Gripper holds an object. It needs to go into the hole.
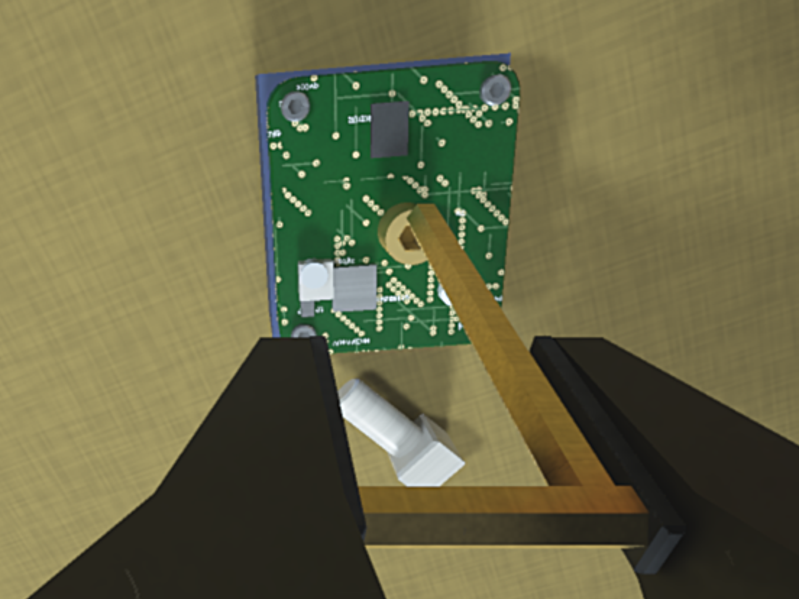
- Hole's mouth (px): (414, 237)
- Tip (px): (422, 217)
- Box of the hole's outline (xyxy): [400, 224, 428, 250]
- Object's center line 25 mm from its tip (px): (470, 298)
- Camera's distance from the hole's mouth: 13.2 cm
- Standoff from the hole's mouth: 20.7 mm
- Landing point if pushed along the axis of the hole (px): (393, 196)
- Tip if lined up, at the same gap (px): (446, 265)
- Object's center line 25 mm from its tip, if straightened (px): (476, 255)
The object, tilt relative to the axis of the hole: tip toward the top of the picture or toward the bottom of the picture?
Up
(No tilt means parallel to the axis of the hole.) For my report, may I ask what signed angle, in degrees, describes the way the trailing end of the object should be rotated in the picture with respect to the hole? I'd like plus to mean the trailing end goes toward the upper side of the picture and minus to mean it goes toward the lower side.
+14°
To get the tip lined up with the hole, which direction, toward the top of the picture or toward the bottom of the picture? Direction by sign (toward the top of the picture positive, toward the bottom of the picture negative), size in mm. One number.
-8.4
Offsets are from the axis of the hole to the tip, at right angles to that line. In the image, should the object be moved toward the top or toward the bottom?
Bottom
